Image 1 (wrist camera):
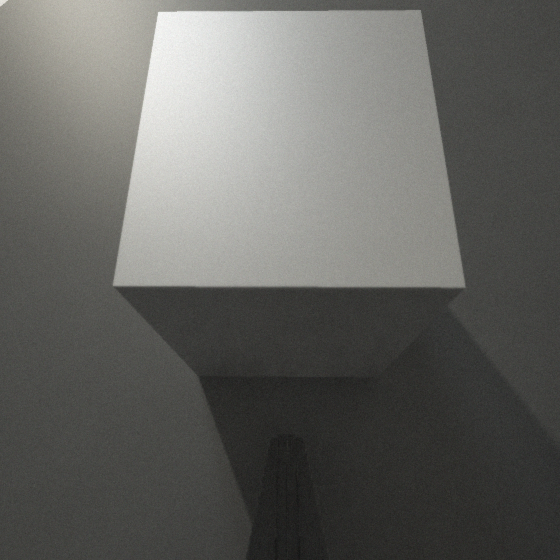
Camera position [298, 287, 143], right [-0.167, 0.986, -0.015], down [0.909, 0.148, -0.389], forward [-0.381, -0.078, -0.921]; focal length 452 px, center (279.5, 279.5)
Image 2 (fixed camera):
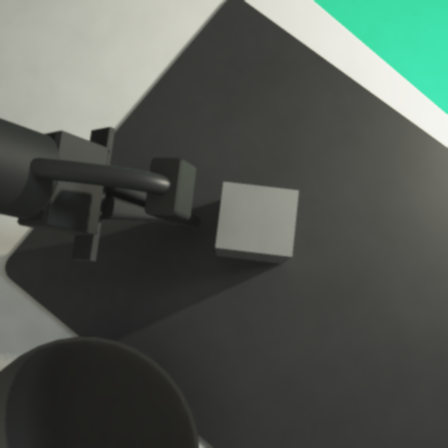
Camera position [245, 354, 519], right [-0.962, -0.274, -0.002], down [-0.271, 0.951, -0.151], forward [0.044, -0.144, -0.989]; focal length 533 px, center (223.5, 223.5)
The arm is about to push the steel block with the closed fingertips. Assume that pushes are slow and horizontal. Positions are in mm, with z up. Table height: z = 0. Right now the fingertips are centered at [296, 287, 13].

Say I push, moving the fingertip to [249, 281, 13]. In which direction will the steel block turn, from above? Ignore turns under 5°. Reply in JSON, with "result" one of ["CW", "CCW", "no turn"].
{"result": "no turn"}

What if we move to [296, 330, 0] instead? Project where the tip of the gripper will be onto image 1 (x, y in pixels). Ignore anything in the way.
[435, 490]

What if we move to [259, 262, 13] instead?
[226, 318]

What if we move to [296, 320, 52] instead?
[465, 491]

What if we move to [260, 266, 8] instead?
[240, 327]
